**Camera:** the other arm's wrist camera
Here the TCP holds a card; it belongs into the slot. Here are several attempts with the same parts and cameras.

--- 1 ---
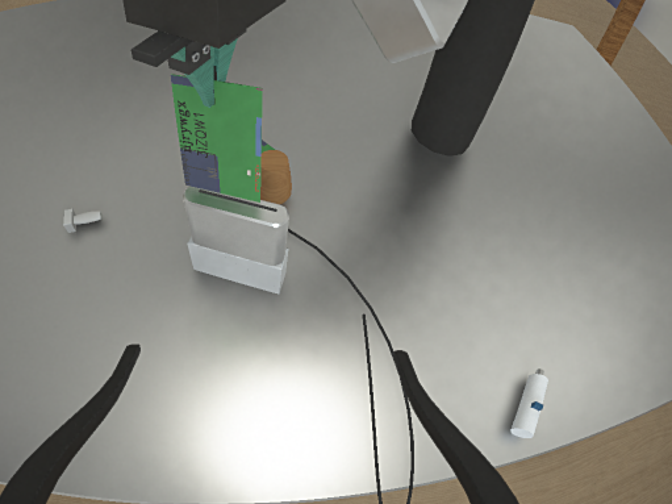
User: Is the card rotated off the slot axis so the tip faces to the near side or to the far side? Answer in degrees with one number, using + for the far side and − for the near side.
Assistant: -6
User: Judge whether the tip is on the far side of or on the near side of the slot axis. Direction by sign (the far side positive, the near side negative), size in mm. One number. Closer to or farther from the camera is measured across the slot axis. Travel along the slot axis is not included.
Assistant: 4.8
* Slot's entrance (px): [237, 200]
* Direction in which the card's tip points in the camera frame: [-0.05, 0.66, 0.75]

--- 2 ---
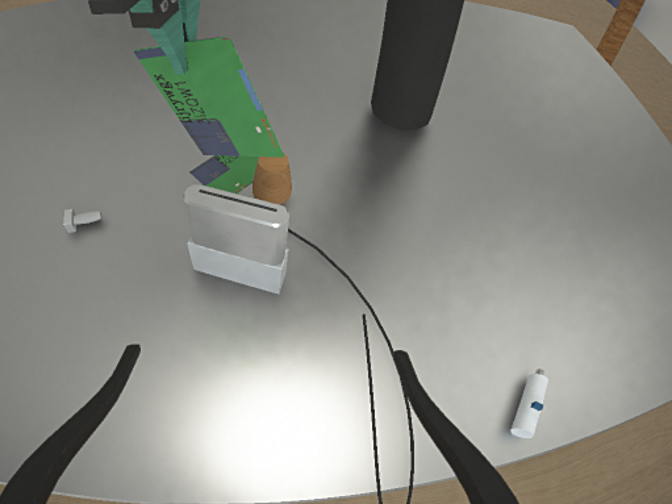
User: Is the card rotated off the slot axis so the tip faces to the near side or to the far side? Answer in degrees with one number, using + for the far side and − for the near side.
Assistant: 3
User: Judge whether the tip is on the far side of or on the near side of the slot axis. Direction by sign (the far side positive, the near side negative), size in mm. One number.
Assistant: -0.4
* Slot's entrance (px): [237, 200]
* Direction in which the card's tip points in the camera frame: [0.28, 0.48, 0.83]

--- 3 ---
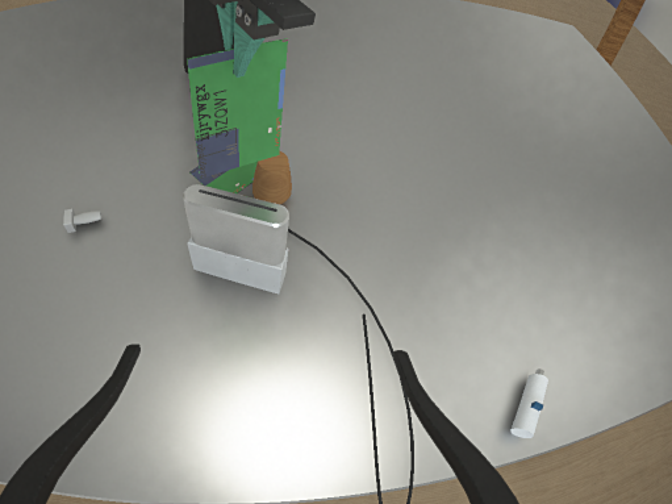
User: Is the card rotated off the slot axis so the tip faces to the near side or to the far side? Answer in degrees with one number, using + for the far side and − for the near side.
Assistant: -1
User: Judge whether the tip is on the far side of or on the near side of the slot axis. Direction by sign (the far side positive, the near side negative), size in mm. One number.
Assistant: 8.0
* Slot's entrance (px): [237, 200]
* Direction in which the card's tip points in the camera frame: [-0.06, 0.60, 0.80]

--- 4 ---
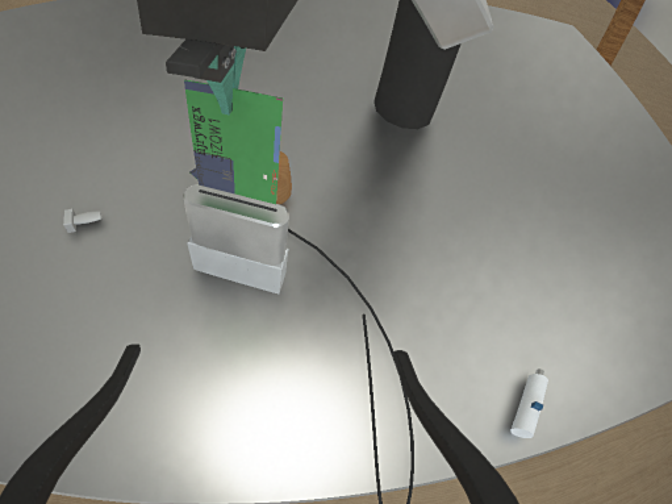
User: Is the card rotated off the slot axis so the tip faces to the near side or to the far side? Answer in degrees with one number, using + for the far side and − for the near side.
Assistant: 0
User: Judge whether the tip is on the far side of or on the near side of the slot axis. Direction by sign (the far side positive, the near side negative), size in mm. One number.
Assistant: 0.0
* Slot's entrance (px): [237, 200]
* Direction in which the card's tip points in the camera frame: [-0.05, 0.57, 0.82]

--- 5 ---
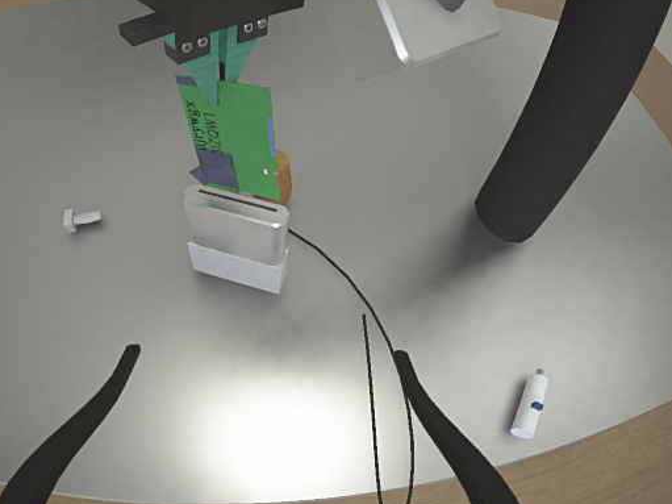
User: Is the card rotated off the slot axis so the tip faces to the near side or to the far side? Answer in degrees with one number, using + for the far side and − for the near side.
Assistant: -1
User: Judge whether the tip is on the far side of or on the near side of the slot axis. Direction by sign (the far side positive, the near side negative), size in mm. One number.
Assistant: -1.3
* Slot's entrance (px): [237, 200]
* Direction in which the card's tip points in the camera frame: [0.06, 0.59, 0.81]
